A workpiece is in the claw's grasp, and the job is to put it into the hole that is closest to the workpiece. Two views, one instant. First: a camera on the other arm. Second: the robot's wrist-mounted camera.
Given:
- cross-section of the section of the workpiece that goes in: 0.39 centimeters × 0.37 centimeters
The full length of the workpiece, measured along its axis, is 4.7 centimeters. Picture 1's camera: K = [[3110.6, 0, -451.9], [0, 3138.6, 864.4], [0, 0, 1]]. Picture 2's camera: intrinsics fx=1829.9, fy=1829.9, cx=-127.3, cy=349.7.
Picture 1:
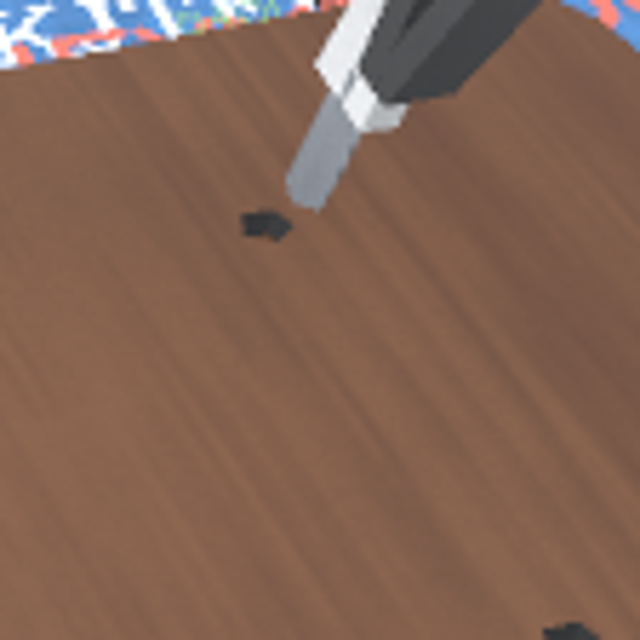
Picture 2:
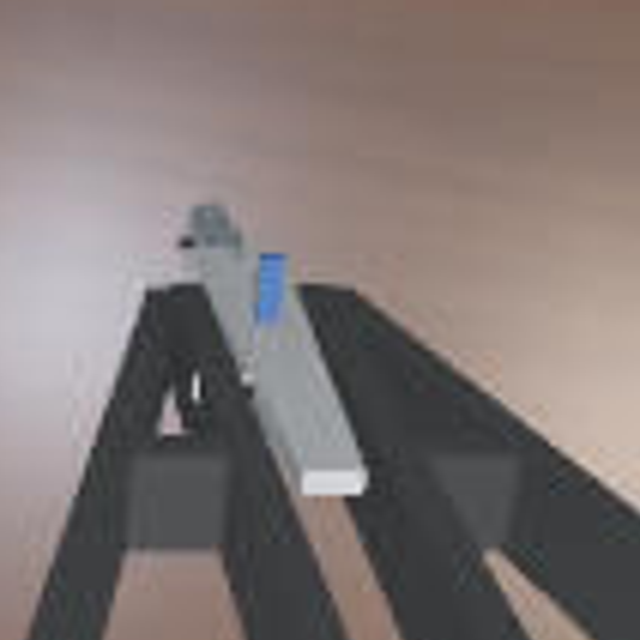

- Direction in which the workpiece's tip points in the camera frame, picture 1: [-0.17, 0.54, 0.82]
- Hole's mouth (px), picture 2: [202, 238]
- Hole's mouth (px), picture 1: [266, 225]
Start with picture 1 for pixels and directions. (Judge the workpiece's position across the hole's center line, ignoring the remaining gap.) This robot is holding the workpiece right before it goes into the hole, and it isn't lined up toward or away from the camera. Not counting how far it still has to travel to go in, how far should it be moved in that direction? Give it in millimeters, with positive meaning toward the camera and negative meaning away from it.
+1.6 mm
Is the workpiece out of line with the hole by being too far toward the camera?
No
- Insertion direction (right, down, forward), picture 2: [0.22, -0.52, 0.82]
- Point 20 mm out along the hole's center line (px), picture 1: [300, 11]
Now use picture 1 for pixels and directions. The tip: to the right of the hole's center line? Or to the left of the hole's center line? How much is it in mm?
2.8 mm right
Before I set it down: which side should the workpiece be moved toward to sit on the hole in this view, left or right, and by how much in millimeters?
Left, 2.8 millimeters
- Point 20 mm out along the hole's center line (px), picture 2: [185, 356]
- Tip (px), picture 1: [306, 193]
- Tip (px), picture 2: [208, 220]
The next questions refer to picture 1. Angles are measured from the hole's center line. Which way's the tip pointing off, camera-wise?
Away from the camera.
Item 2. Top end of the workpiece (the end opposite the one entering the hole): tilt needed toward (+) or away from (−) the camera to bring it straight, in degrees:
-6°
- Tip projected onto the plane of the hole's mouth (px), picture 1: [302, 218]
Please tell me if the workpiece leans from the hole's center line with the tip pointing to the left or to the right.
Left
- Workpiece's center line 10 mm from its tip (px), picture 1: [352, 102]
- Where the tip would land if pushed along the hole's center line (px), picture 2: [209, 206]
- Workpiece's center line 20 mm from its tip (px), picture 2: [252, 312]
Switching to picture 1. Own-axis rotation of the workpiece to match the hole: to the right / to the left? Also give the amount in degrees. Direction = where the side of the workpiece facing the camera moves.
Hard to tell from this view: probably between 24° left and 10° right. I'd look again from closer, or from another side.
